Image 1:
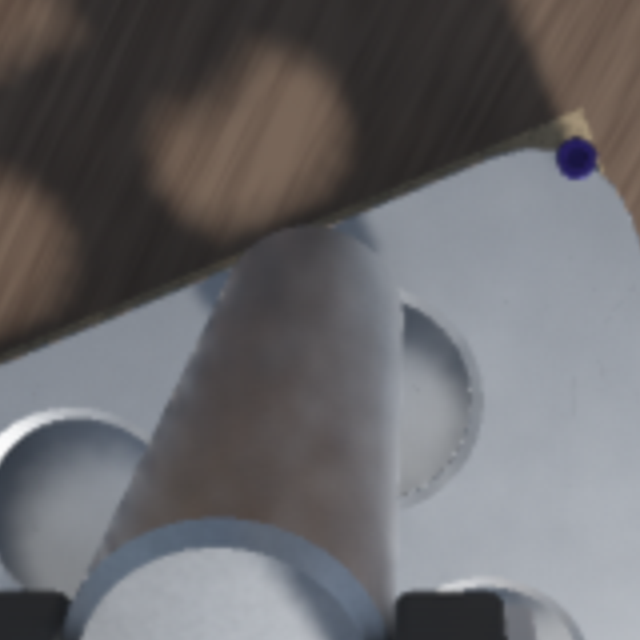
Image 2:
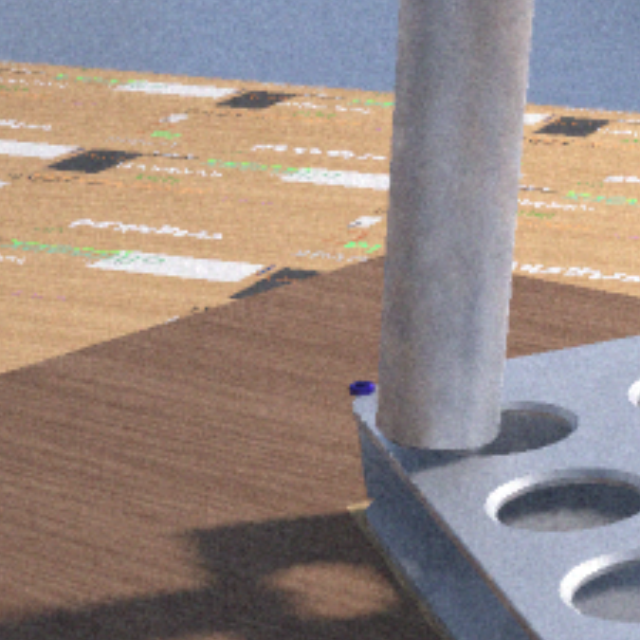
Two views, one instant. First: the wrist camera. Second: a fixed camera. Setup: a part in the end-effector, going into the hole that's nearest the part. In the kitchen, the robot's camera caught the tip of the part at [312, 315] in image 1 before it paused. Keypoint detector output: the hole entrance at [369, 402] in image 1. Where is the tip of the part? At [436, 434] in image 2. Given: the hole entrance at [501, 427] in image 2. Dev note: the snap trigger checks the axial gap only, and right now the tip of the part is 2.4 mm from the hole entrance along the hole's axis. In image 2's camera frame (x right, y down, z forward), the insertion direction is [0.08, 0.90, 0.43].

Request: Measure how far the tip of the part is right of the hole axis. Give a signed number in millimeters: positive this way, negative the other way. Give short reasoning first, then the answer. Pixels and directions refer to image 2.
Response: Tip at [436, 434], hole at [501, 427]
Gap along the axis ≈ 2.4 mm
Pushed straight in, it lands at [437, 444]
Its miss has a component of 64.5 px left
Scale that way ≈ 4.0 px/mm
Offset = 64.5 / 4.0 = 16.1 mm
Final answer: -16.1
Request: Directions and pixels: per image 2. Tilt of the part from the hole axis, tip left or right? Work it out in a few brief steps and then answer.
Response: Tip at [436, 434]
50 mm back along its center line: [450, 238]
If it were straight, that would be at [414, 237]
The difference has a component of 35.9 px right
At about 4.19 px/mm, that's 35.9 / 4.19 = 8.6 mm
Its back end leans asin(8.6 / 50) = 10° that way, so its tip points left
Final answer: left
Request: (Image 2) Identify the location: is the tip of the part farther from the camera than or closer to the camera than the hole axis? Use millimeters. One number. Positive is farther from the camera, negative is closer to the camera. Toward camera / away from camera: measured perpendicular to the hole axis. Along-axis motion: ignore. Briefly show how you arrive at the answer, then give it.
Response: Tip at [436, 434], hole at [501, 427]
Gap along the axis ≈ 2.4 mm
Pushed straight in, it lands at [437, 444]
Its miss has a component of 9.6 px closer to the camera
Scale that way ≈ 1.35 px/mm
Offset = 9.6 / 1.35 = 7.1 mm
Final answer: -7.1
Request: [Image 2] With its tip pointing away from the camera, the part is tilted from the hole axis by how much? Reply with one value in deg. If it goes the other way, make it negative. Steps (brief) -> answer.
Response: If it were straight, the part would be seen about 71° from end-on
It's seen about 70° from end-on
Its back end leans 71 - 70 = 1° closer to the camera, so its tip points farther from the camera
Final answer: 1
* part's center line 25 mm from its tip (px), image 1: [303, 356]
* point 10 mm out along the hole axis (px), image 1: [367, 410]
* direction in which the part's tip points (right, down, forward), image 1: [0.00, -0.44, 0.90]
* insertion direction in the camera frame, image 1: [0.00, -0.28, 0.96]
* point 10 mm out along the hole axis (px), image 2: [497, 390]
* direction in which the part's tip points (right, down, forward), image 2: [-0.10, 0.90, 0.43]
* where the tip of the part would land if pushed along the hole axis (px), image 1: [313, 314]
